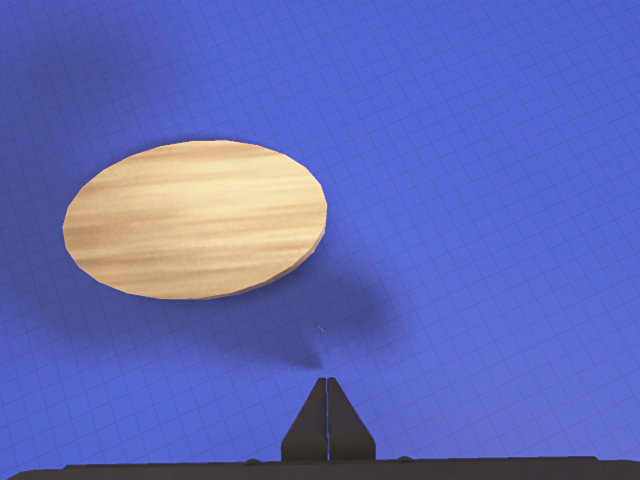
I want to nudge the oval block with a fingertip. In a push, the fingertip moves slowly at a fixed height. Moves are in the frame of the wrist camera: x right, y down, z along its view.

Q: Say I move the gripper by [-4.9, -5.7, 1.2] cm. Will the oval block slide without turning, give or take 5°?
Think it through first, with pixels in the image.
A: The push goes from [326, 381] to [213, 237].
In the image, it goes mostly up.
The center of mass is at [200, 220].
The push's line passes through the center of mass.
Pushing up, through the center of mass, slides it with almost no turn.
Answer: Yes
